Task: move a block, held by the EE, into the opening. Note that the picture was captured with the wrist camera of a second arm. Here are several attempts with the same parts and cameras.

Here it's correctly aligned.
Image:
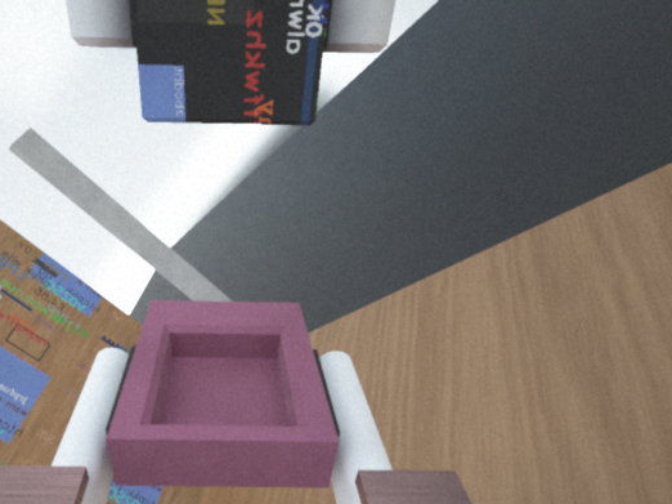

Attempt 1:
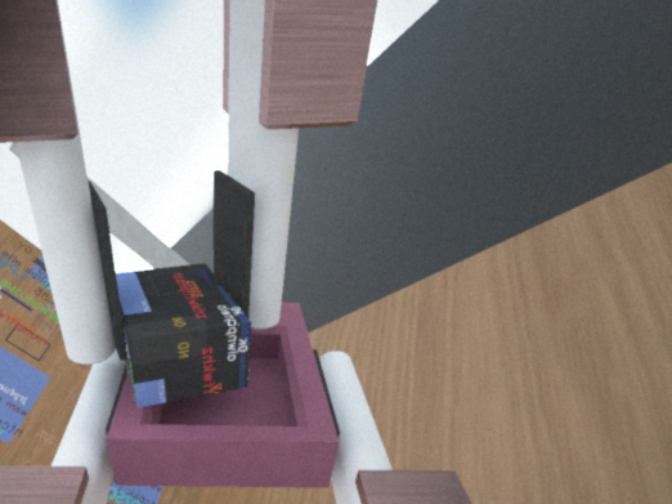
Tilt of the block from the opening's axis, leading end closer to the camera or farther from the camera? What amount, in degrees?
0 degrees

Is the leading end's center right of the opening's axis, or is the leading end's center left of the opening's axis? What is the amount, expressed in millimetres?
left, 13.6 mm

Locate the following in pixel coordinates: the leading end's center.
x=177, y=360

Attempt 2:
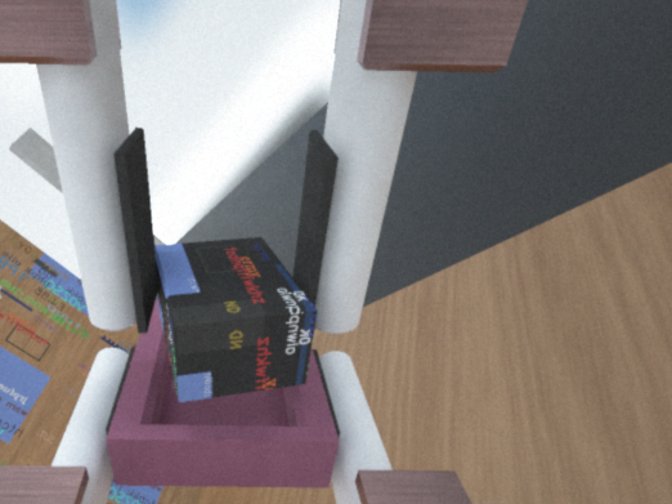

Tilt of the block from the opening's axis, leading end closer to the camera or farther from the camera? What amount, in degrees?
farther, 3 degrees

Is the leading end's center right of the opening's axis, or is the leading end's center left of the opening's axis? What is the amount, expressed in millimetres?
left, 0.1 mm

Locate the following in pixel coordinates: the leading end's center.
x=224, y=347

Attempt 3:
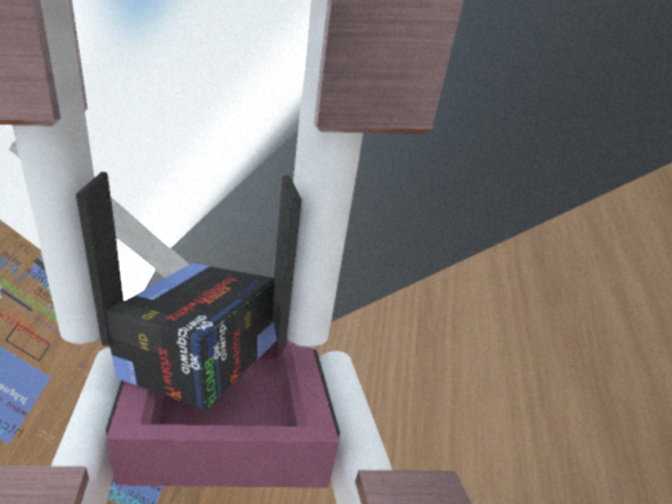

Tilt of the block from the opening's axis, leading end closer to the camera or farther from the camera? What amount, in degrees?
closer, 2 degrees

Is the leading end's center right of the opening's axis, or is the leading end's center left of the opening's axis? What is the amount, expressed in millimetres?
left, 6.9 mm

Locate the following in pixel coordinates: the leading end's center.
x=200, y=360

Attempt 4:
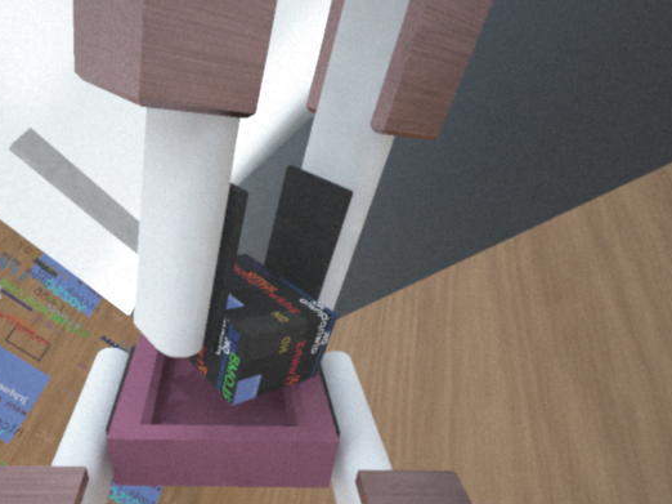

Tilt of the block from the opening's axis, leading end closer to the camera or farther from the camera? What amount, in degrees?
farther, 1 degree

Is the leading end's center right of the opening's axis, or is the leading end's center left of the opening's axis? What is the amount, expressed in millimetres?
right, 2.4 mm

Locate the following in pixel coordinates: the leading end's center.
x=233, y=353
